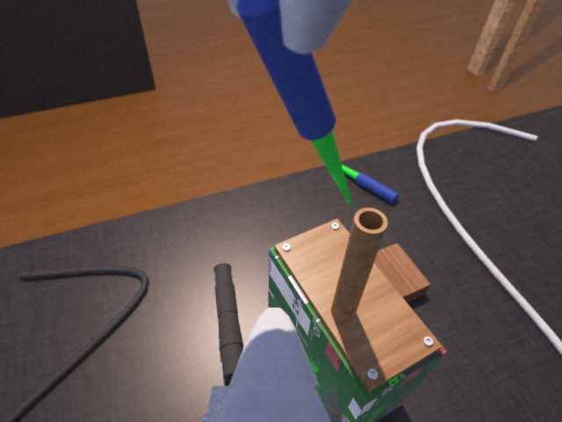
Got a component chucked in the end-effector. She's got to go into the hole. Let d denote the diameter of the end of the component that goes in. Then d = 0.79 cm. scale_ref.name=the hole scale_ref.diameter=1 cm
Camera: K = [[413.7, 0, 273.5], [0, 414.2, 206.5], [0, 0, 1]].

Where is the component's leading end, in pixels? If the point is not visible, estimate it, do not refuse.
(350, 202)
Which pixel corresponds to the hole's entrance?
(370, 220)
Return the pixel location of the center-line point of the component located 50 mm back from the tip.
(316, 123)
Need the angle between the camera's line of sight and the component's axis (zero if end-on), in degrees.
30 degrees
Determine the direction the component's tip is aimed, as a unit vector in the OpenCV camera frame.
[0.35, 0.46, 0.82]
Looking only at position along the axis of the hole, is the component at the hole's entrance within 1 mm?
No
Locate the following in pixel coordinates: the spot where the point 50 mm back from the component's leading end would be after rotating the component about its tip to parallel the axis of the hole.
(375, 92)
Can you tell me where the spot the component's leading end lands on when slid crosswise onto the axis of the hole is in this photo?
(375, 205)
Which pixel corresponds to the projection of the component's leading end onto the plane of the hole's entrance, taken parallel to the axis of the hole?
(346, 217)
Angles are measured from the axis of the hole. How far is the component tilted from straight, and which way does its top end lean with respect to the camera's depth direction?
19 degrees, top end toward the camera
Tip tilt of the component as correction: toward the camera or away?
As correction, the tip should be tilted 19° toward the camera.
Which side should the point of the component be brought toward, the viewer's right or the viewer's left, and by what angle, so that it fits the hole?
The viewer's left, 16°
